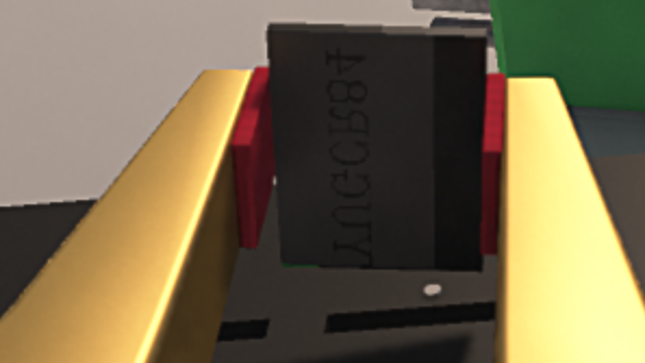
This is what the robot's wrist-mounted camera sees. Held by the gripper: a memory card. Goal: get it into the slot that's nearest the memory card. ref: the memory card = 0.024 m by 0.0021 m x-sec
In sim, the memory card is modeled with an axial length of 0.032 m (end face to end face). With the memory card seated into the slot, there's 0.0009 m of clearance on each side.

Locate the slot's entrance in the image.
(430, 315)
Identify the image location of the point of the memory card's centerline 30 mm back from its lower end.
(377, 45)
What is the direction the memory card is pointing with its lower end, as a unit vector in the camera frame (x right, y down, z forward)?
[-0.02, 0.85, 0.52]
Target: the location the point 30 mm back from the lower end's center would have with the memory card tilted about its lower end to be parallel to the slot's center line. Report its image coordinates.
(342, 45)
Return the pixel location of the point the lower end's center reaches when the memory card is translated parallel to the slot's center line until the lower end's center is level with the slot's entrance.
(391, 311)
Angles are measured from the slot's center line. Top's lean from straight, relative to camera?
2° toward the camera.
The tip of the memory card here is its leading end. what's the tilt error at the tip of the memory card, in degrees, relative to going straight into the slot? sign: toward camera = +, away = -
-2°
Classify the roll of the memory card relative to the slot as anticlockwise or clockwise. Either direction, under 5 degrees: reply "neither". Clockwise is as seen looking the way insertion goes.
neither
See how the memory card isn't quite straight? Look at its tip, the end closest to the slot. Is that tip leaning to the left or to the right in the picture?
Left
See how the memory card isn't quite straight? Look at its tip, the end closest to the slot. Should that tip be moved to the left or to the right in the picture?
Right
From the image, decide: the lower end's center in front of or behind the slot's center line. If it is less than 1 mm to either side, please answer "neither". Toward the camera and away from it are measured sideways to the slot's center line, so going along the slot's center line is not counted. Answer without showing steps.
Behind
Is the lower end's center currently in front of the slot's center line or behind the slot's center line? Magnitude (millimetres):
Behind, 2.3 mm
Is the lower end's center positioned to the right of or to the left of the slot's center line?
Left
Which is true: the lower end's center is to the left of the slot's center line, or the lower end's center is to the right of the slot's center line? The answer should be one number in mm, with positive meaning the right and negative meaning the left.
-4.5
